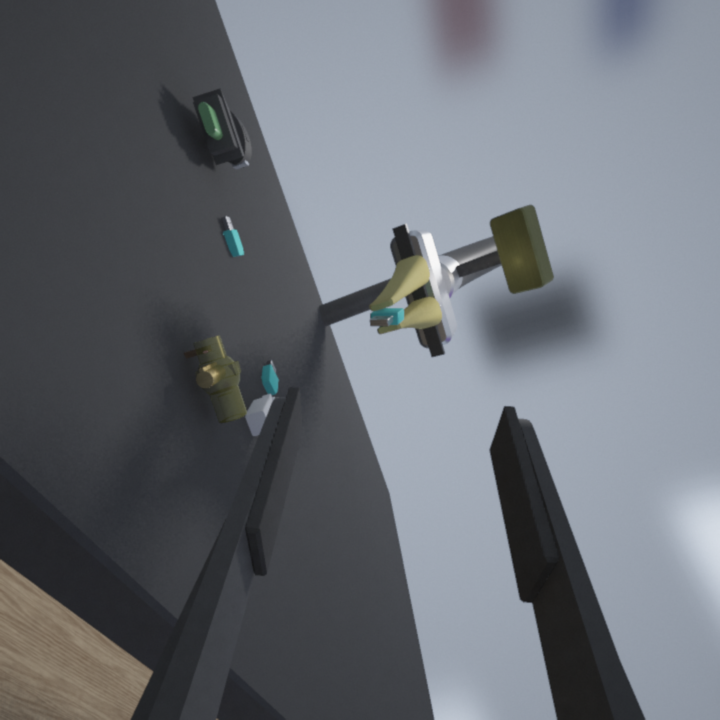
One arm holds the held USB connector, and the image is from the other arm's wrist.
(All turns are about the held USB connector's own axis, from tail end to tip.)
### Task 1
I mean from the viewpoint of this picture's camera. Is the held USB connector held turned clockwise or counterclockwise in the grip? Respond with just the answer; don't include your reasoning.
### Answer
Clockwise
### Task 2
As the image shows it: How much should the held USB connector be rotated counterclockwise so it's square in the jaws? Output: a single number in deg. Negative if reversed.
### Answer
15.4
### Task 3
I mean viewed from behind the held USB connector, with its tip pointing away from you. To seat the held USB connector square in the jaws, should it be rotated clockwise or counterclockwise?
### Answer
Clockwise
